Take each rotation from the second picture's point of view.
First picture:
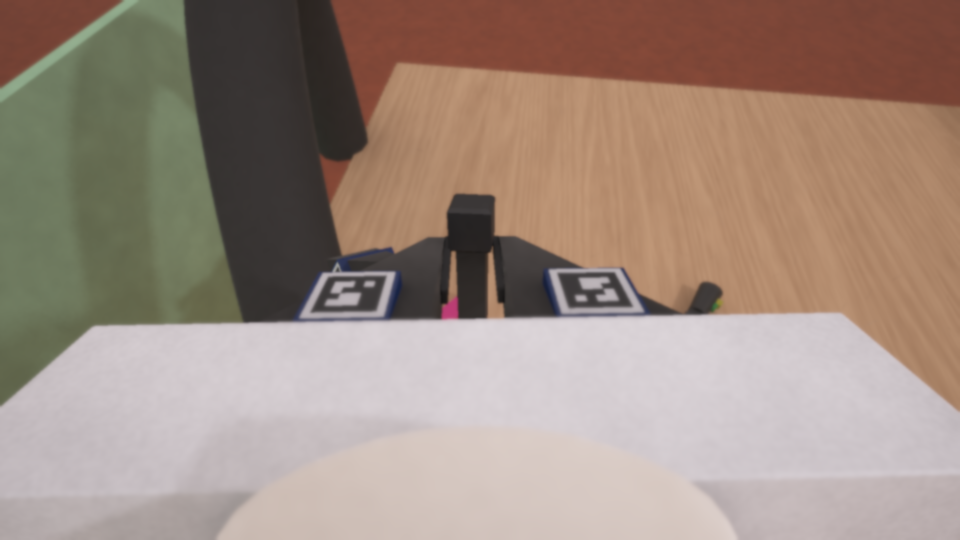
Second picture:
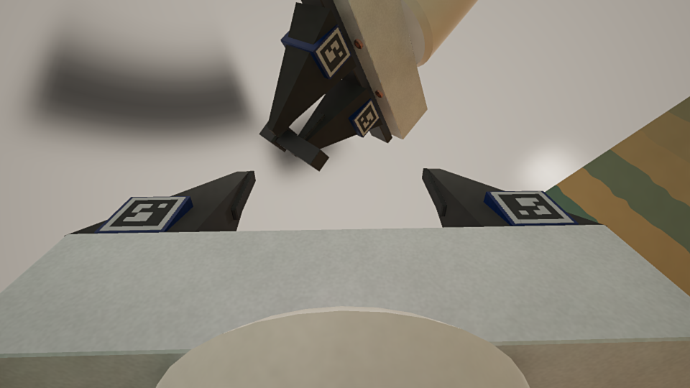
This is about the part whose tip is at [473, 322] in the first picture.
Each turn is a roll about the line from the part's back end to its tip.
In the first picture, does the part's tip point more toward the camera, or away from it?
Away
